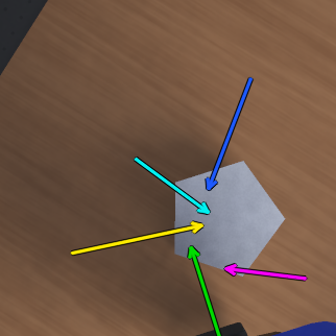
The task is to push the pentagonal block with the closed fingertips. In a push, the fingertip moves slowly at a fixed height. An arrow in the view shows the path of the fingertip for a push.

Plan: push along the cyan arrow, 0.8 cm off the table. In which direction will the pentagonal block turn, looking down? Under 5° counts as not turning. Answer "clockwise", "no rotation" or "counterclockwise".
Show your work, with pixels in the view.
The push goes from [136, 159] to [207, 212].
In the view, it goes mostly right.
The center of mass is at [222, 220].
The push's line passes through the center of mass.
Pushing right, through the center of mass, slides it with almost no turn.
Answer: no rotation
